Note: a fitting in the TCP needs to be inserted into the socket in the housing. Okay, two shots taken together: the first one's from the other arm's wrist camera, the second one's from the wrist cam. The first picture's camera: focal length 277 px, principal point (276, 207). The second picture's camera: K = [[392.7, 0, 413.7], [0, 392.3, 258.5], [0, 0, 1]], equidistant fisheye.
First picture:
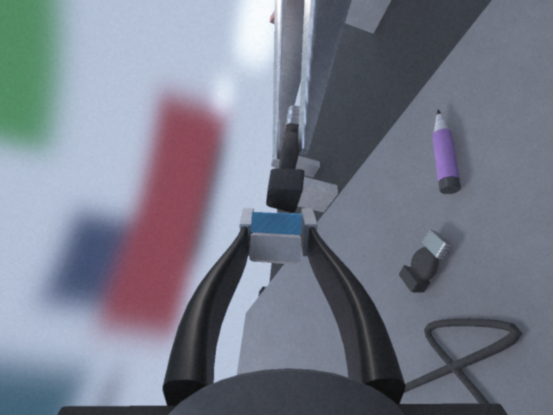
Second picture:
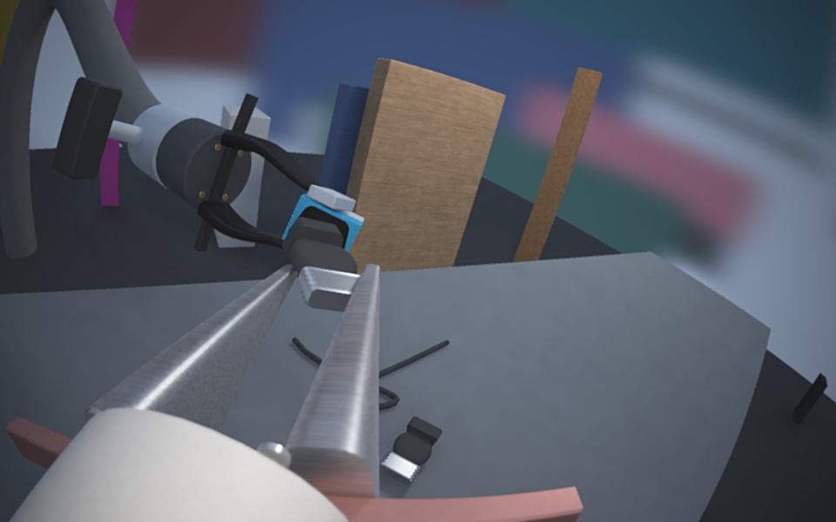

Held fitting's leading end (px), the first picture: (282, 200)
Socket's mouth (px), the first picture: (278, 213)
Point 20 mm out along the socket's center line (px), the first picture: (280, 178)
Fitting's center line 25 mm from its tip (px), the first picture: (287, 164)
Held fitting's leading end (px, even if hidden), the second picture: (311, 236)
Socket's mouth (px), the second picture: (320, 232)
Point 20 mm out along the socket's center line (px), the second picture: (313, 240)
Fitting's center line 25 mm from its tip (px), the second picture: (322, 259)
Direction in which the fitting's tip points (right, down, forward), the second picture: [-0.41, -0.48, 0.78]
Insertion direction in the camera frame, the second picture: [-0.07, -0.27, 0.96]
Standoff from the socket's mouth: 7.4 mm
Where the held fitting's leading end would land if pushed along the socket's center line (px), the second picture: (314, 233)
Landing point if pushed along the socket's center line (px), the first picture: (282, 213)
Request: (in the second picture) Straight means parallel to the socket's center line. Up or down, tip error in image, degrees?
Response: Up 14°
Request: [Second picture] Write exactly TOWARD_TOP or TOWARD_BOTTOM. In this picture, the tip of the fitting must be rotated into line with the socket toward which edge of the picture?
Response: TOWARD_BOTTOM
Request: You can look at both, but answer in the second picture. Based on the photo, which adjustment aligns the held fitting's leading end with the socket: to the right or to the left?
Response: Right
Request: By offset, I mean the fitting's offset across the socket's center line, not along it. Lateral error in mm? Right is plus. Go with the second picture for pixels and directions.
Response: -3.4 mm
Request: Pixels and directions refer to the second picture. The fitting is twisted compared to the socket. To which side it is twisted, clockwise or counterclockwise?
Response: Counterclockwise
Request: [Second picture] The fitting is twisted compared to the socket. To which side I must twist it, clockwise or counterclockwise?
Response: Clockwise
